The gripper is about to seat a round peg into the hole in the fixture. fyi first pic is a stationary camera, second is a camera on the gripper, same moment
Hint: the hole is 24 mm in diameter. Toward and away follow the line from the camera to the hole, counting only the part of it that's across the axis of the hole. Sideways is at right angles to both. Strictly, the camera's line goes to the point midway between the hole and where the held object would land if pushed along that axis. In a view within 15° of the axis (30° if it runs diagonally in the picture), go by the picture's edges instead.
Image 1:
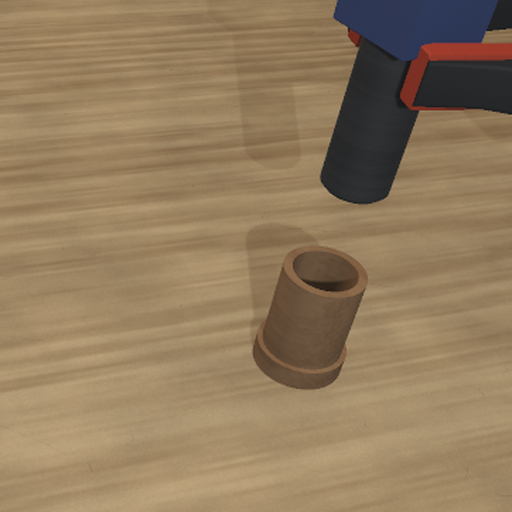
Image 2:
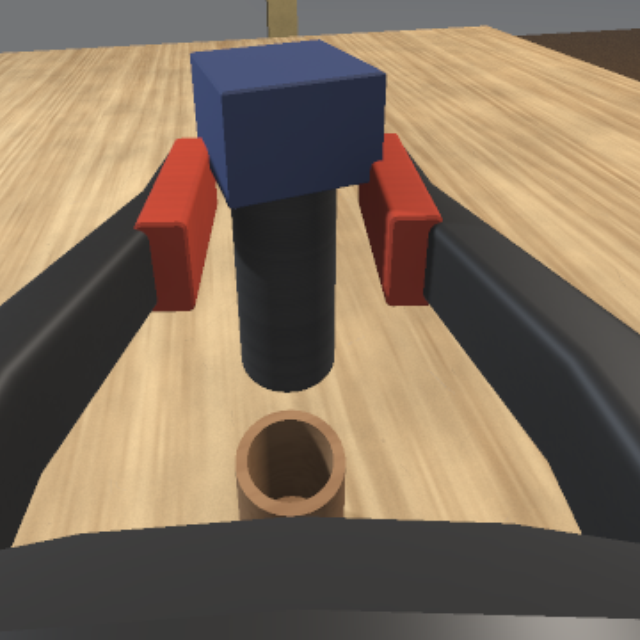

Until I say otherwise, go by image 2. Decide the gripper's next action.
It's lined up and straight, so push it straight in.
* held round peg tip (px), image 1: (353, 187)
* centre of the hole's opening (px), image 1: (325, 270)
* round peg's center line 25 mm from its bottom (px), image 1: (375, 122)
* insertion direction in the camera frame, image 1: [-0.08, 0.75, 0.66]
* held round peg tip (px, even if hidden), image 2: (288, 359)
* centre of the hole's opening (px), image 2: (290, 457)
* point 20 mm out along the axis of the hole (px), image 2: (288, 405)
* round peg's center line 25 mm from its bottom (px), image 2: (285, 278)
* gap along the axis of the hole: 35.6 mm
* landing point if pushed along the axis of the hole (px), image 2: (290, 457)
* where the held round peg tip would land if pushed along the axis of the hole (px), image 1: (325, 270)
